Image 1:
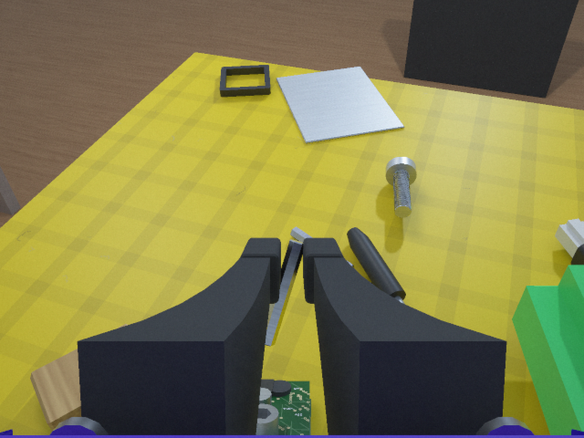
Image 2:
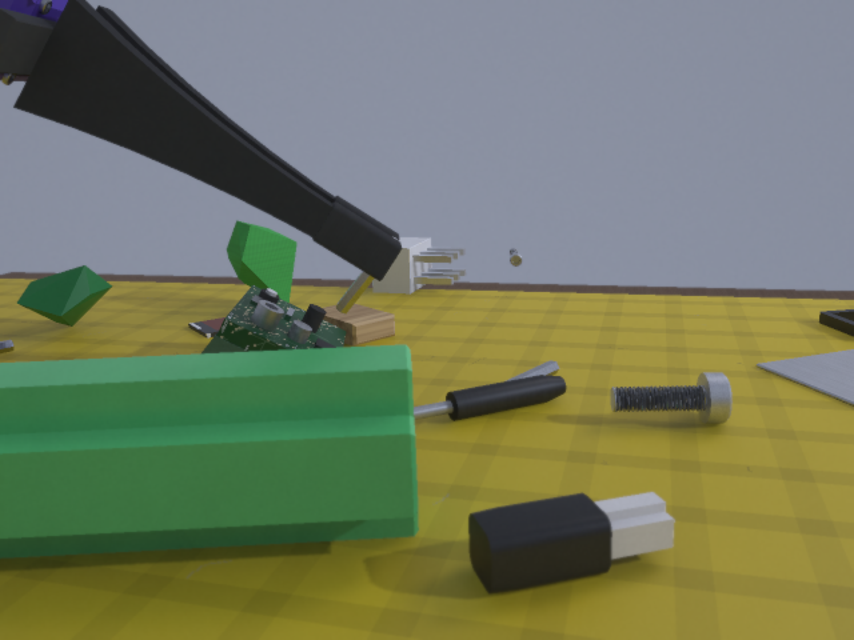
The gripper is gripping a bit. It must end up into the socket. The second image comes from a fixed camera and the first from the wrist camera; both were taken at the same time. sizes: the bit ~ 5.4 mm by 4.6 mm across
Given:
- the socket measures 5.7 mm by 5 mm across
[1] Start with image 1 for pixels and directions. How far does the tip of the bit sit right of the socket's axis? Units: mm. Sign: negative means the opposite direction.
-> 1.9

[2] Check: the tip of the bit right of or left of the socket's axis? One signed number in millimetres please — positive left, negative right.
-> -1.9

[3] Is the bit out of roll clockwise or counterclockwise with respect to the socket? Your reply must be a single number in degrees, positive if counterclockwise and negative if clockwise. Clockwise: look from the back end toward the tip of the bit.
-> 2

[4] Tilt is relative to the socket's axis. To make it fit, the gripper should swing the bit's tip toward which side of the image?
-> Right

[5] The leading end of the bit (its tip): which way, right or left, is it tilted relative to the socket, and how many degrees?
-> Left, 18°

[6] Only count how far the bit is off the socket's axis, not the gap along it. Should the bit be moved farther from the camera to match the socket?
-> No

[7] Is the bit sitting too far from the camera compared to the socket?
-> Yes

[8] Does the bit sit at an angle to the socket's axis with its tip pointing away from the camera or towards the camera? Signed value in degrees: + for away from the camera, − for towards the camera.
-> -7

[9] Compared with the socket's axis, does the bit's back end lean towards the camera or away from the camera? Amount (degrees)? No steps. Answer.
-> 7° away
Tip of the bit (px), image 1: (266, 343)
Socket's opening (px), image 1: (261, 413)
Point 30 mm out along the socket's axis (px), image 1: (259, 314)
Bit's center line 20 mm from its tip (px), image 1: (284, 284)
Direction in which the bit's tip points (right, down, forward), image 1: [-0.29, 0.95, 0.08]
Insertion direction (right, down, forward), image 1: [0.00, 0.98, 0.22]
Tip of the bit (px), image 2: (341, 309)
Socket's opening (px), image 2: (271, 306)
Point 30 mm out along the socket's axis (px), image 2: (308, 233)
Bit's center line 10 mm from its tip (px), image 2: (356, 290)
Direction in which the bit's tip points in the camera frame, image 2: [-0.58, 0.68, 0.45]
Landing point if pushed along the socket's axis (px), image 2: (328, 334)
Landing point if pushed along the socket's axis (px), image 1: (267, 373)

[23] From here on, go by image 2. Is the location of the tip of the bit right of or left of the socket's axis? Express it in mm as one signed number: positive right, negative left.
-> 22.7

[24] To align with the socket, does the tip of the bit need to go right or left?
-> Left
